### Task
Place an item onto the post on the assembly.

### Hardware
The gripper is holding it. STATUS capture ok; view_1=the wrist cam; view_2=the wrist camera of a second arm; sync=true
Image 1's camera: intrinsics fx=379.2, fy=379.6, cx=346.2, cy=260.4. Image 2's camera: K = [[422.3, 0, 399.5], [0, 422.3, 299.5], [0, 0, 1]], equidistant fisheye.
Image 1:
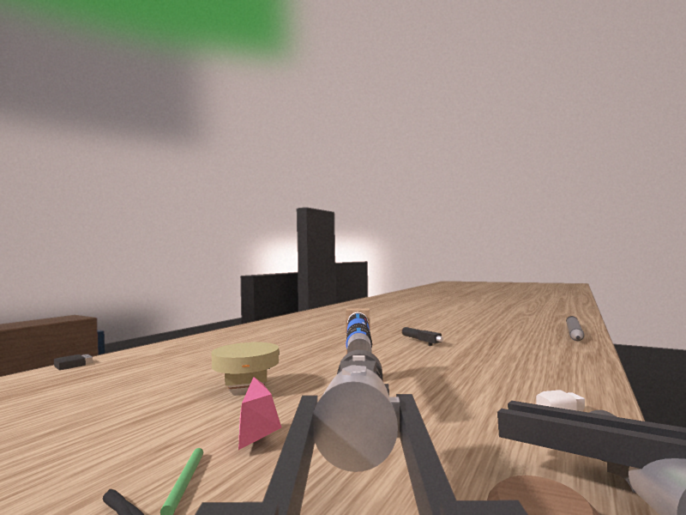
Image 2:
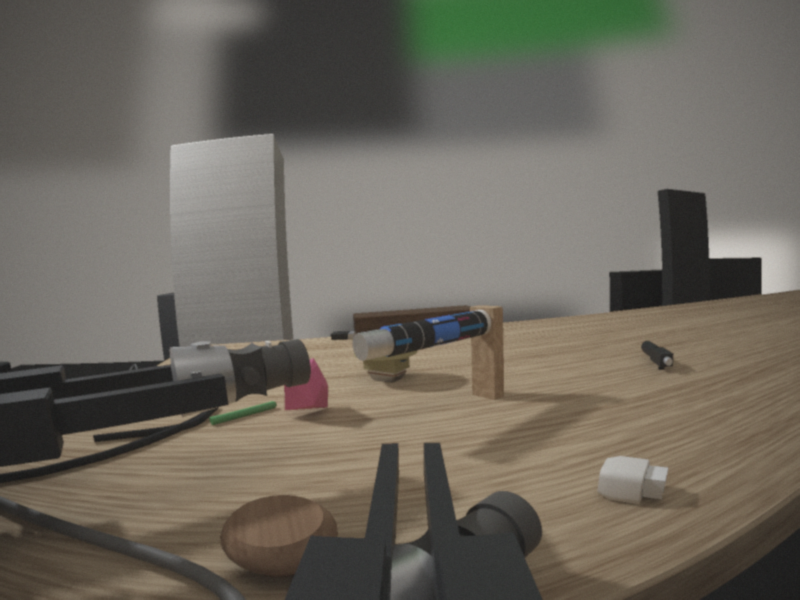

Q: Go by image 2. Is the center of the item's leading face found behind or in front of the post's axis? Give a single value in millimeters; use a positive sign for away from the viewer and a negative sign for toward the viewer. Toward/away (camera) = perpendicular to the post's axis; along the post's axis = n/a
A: 0.5
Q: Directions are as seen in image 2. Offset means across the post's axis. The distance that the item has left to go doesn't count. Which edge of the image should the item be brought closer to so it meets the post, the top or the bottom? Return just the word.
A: top
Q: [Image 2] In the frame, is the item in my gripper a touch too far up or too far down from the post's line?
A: down
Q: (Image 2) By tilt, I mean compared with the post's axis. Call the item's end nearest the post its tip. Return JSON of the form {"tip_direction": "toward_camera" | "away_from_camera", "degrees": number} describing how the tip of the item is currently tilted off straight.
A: {"tip_direction": "toward_camera", "degrees": 3}
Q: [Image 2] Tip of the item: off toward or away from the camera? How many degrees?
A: Toward, 3°
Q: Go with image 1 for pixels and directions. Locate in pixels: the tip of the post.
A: [359, 350]
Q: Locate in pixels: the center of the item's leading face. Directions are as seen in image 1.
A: [360, 371]
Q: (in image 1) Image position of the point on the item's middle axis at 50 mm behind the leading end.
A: [356, 408]
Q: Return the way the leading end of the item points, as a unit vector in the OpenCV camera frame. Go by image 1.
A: [0.07, -0.02, 1.00]
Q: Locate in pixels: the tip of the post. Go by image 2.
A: [360, 347]
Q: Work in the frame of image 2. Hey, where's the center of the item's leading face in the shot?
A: [301, 361]
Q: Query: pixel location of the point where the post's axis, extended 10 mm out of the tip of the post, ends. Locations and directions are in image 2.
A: [345, 349]
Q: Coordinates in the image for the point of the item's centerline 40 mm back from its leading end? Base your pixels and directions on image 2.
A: [228, 374]
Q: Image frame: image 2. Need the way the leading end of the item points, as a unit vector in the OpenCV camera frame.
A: [0.80, -0.10, 0.59]
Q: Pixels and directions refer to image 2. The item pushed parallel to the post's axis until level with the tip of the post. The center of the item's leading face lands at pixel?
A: [360, 350]
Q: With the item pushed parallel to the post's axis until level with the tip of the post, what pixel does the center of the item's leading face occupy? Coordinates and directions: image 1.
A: [359, 353]
